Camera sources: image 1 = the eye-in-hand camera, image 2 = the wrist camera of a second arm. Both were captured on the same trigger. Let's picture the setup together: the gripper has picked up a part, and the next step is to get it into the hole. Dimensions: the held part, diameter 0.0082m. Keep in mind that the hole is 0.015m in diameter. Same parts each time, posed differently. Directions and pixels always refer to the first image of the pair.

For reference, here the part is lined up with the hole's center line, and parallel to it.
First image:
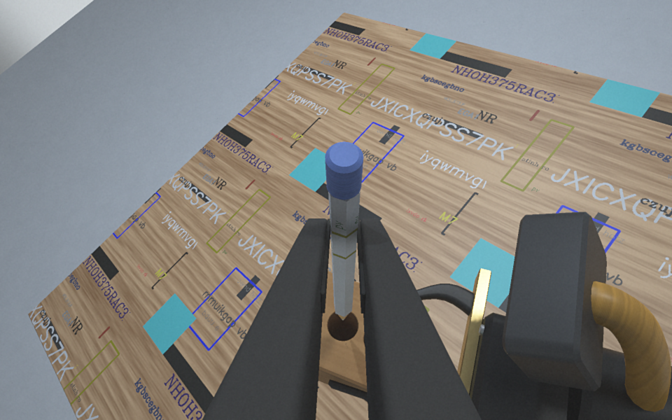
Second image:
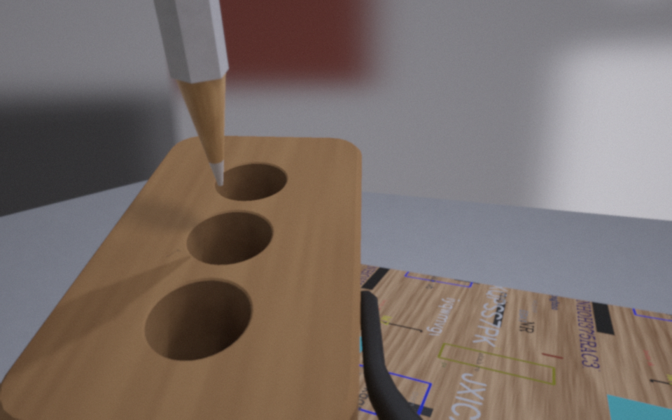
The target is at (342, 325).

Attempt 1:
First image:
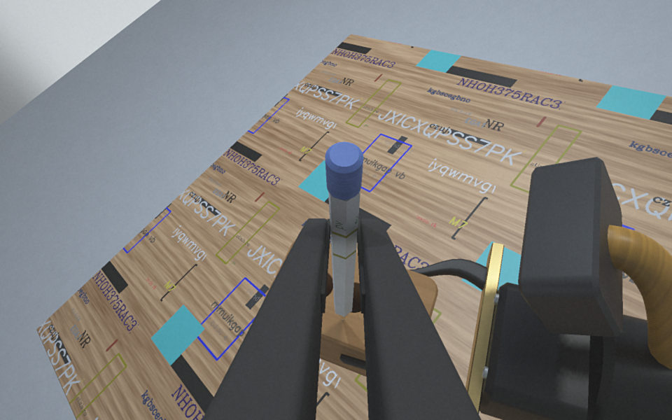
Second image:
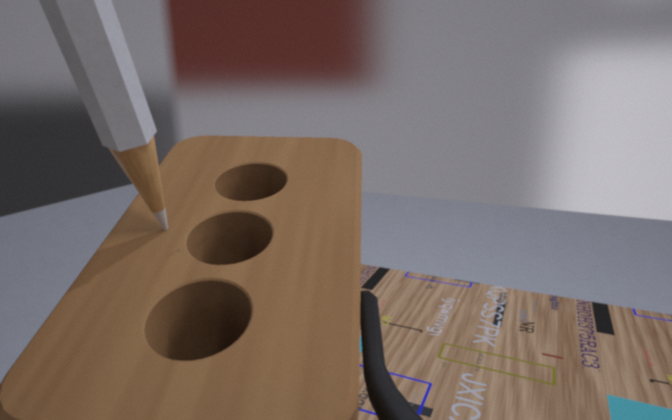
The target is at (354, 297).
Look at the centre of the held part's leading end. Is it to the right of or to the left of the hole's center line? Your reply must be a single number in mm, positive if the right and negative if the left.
-5
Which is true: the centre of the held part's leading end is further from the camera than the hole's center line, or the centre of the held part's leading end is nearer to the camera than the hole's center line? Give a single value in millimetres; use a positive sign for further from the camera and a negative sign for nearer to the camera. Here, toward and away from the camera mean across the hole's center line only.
-11
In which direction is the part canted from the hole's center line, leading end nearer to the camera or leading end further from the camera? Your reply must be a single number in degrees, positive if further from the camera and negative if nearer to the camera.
+4
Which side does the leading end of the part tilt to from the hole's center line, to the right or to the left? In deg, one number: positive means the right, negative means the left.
-1

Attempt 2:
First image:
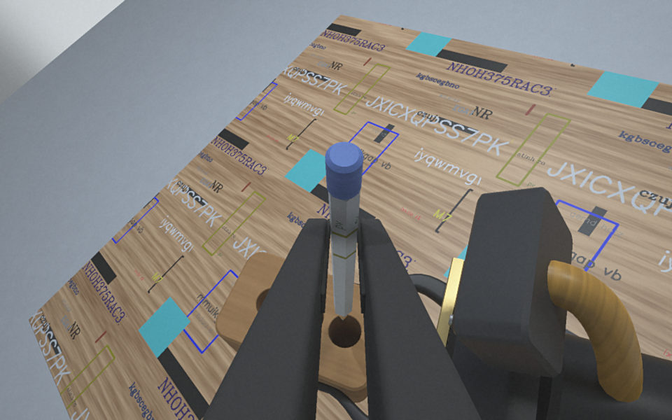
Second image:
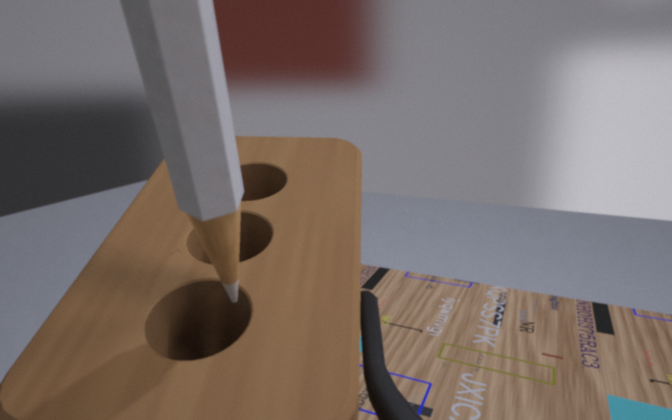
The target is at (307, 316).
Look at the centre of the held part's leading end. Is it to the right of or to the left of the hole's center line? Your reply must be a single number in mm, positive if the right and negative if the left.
+16
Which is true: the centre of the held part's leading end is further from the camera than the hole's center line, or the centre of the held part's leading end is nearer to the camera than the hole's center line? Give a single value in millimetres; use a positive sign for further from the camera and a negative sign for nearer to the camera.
-5
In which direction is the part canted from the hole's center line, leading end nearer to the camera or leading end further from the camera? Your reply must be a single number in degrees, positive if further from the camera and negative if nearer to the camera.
+1
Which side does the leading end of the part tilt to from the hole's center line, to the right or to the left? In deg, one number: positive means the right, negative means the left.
-2

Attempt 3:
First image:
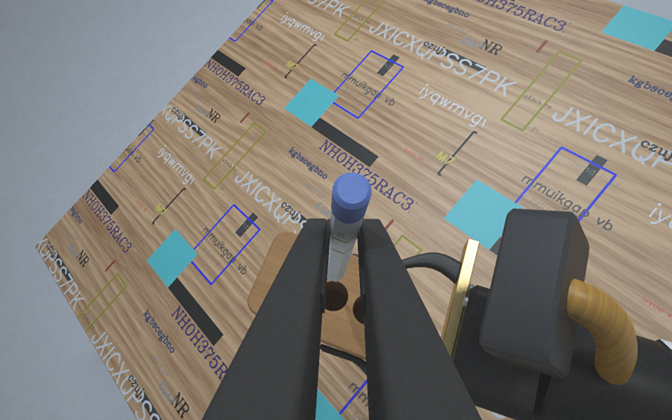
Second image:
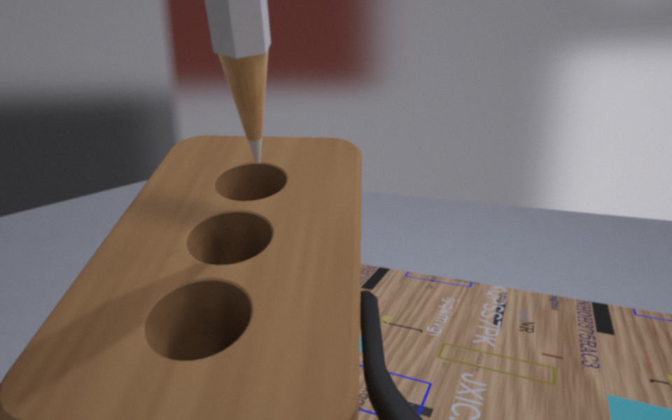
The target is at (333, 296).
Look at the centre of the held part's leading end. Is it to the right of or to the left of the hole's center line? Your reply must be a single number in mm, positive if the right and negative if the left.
0
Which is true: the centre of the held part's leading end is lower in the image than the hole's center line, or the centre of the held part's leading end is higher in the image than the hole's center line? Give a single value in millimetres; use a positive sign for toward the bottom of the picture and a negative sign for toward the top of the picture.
-6
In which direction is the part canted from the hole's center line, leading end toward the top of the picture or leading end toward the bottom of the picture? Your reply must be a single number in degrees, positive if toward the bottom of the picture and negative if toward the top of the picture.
-1
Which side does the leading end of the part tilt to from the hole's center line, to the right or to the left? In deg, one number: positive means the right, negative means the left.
-3
